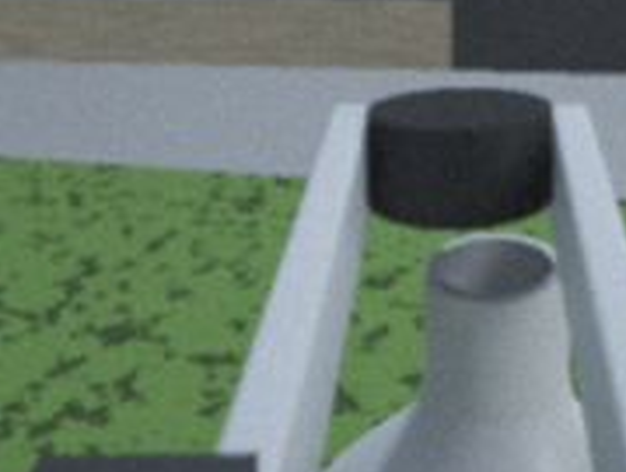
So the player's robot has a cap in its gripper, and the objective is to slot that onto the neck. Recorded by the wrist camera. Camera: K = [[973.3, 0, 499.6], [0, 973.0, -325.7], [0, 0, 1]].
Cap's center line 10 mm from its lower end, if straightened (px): [460, 121]
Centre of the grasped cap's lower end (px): [460, 198]
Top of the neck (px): [495, 264]
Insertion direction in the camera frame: [0.00, 0.99, -0.12]

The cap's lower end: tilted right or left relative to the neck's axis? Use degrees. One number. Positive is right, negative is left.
1
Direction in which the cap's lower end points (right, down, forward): [0.02, 0.98, -0.20]
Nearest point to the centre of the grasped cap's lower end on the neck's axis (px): [495, 181]

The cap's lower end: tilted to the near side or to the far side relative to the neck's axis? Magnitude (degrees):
Near side, 5°
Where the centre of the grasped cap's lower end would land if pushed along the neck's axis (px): [460, 285]

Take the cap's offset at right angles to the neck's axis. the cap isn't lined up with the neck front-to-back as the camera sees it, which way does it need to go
back, away from the camera
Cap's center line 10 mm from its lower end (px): [459, 119]
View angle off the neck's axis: 65°
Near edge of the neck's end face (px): [496, 300]
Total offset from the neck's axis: 7.5 mm
